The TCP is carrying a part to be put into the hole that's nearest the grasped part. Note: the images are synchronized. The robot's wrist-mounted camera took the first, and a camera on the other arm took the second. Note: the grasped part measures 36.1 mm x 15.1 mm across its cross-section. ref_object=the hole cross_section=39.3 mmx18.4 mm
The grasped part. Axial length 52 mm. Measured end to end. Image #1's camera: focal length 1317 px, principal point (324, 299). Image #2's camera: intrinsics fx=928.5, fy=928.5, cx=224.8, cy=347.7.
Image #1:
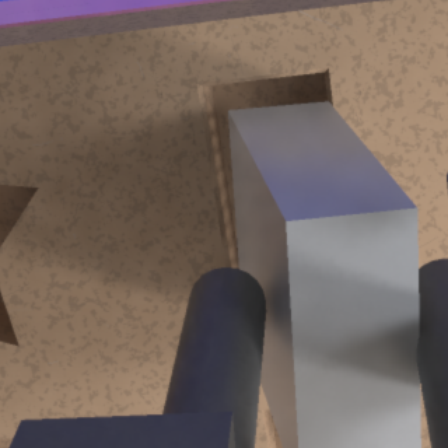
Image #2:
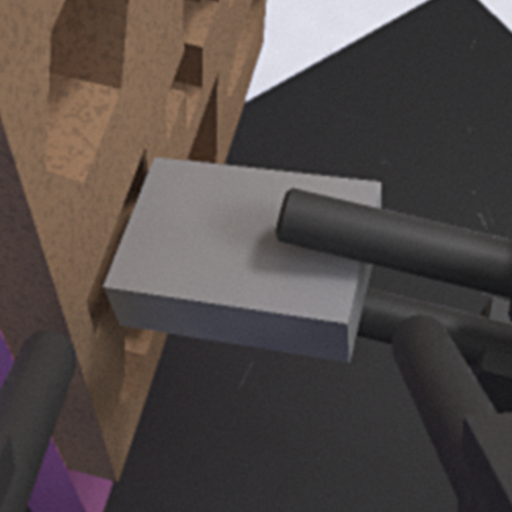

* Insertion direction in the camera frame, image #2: [-0.96, -0.25, 0.09]

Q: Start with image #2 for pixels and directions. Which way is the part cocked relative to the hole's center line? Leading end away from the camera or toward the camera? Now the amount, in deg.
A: Away, 9°
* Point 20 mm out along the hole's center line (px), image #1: (277, 249)

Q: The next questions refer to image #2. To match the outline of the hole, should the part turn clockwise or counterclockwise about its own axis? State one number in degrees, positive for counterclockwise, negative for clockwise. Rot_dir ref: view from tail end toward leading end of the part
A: 4
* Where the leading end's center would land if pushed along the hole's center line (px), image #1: (285, 214)
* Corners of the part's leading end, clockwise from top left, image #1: (227, 110), (328, 101), (337, 323), (243, 334)

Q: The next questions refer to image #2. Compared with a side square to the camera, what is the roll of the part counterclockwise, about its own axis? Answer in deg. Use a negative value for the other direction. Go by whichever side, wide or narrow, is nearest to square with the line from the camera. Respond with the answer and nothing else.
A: -35
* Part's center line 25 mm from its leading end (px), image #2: (244, 255)
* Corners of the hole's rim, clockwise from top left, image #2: (144, 150), (149, 195), (97, 337), (87, 300)
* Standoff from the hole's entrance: 3 mm

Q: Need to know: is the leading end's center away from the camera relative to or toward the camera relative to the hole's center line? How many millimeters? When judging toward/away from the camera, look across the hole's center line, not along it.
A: 0 mm

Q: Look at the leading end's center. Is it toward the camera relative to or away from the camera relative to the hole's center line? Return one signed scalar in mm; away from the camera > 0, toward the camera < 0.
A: 0
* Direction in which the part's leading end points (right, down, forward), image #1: [-0.19, -0.37, 0.91]
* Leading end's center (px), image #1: (285, 221)

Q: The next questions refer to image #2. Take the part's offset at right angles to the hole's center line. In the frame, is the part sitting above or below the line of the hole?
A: Above

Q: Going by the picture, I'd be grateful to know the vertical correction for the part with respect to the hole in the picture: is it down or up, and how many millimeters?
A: Down, 2 mm
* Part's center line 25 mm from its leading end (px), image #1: (315, 279)
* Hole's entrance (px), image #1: (280, 204)
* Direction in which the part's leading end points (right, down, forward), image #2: [-0.95, -0.16, 0.25]

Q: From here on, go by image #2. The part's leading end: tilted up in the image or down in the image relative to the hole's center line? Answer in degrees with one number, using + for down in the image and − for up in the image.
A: 6

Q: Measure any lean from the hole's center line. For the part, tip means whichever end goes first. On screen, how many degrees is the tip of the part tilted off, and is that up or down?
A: 6°, down
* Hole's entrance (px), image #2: (121, 244)
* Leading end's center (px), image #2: (137, 240)
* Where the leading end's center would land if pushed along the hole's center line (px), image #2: (122, 236)
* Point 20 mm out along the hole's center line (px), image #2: (206, 265)

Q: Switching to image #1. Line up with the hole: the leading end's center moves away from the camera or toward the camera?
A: Toward
